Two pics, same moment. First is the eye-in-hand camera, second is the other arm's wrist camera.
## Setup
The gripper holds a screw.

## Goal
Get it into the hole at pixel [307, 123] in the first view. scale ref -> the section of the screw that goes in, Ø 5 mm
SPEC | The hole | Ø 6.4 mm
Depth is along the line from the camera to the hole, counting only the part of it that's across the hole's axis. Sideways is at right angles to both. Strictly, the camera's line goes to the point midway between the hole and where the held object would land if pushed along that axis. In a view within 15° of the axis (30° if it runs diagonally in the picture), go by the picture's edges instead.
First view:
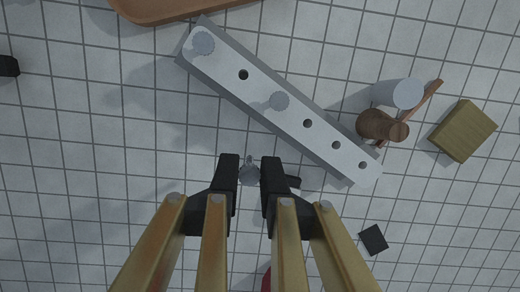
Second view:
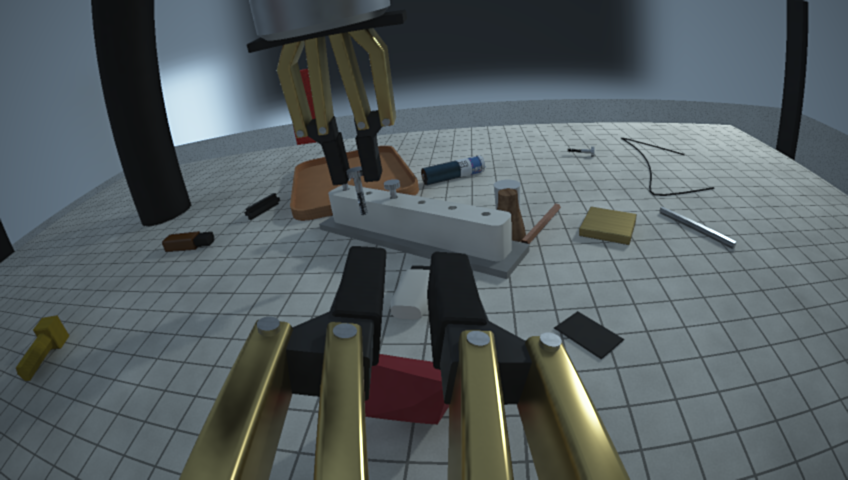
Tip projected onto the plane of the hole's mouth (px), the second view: (365, 221)
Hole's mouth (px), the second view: (421, 202)
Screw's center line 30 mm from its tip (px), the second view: (355, 172)
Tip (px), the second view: (364, 213)
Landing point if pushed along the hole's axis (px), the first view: (249, 155)
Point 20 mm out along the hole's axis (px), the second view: (418, 176)
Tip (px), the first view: (249, 158)
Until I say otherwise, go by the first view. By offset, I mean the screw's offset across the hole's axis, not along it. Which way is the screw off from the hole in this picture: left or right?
left
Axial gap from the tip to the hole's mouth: 6 mm
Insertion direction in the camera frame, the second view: [0.11, 0.87, 0.48]
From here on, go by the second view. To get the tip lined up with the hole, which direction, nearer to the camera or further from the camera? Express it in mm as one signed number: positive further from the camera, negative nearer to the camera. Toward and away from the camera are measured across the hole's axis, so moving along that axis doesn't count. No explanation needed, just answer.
18
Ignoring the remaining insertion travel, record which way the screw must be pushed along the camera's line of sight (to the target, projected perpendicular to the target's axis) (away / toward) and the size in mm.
Away, 18 mm
